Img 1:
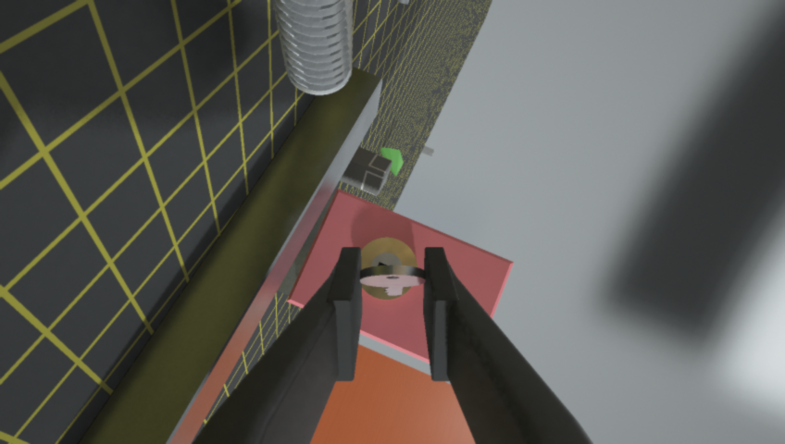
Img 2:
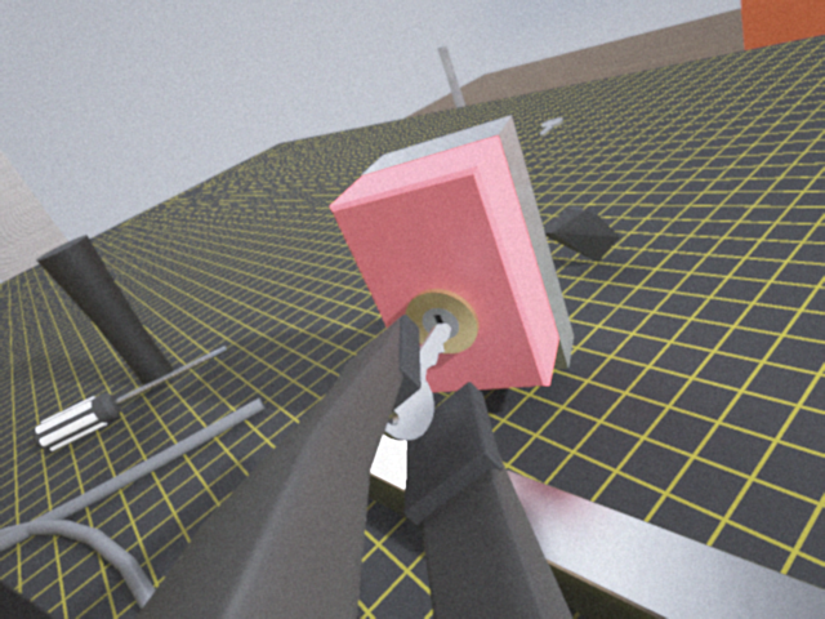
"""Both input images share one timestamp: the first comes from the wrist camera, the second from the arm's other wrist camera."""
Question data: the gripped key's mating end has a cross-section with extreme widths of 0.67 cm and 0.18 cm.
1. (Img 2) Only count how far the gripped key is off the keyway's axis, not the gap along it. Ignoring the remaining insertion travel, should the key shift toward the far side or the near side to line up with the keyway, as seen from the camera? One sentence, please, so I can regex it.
It should shift toward the far side.
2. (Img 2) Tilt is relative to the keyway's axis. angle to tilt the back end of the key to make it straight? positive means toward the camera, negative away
+9°
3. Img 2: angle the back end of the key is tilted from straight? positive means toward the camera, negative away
-9°
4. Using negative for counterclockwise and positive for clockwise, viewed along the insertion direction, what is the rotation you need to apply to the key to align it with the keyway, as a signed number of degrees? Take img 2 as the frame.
+23°
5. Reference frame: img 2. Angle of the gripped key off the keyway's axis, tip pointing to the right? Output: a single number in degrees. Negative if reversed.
5
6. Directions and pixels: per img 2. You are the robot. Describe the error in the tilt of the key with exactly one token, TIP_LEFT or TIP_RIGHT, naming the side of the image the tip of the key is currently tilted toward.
TIP_RIGHT
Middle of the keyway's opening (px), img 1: (386, 268)
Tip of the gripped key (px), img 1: (392, 293)
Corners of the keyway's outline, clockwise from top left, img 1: (379, 261), (396, 268), (393, 274), (376, 267)
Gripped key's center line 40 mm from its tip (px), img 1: (392, 270)
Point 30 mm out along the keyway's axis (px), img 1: (385, 264)
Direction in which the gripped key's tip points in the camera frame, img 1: [0.00, 0.32, 0.95]
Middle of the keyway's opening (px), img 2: (440, 324)
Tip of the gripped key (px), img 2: (447, 326)
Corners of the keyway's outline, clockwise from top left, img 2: (433, 315), (440, 314), (447, 332), (440, 333)
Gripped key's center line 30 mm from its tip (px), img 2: (402, 399)
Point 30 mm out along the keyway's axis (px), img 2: (410, 384)
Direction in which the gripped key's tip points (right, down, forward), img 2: [0.44, -0.62, 0.65]
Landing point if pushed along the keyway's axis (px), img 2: (457, 306)
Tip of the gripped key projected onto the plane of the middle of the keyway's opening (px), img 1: (392, 292)
